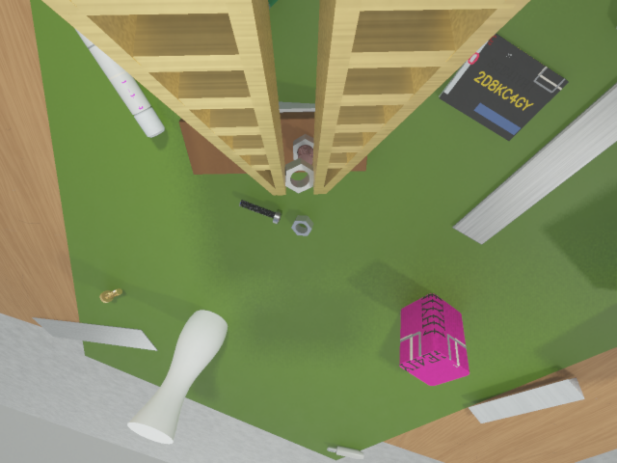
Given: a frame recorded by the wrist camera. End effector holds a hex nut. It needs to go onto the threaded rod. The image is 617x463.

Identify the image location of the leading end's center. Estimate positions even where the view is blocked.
(298, 172)
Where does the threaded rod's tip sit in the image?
(305, 161)
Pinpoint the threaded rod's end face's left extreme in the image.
(297, 160)
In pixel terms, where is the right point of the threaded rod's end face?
(313, 161)
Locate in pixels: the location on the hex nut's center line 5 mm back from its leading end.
(299, 178)
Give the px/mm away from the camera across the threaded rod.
2.4
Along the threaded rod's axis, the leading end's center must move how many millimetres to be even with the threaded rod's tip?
9.0 mm
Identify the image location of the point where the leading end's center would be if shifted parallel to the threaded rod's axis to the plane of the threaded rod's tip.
(298, 160)
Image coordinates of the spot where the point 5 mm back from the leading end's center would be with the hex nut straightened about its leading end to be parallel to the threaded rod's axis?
(297, 179)
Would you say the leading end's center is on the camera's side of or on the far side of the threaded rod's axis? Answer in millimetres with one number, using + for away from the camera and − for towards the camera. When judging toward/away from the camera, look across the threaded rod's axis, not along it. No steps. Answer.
-0.4
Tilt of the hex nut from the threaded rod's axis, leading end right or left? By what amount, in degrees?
Left, 7.7°
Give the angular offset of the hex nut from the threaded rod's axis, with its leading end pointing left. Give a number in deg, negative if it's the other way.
7.7
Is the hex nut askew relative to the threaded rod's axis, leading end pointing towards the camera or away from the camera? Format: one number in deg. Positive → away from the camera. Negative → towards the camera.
2.1
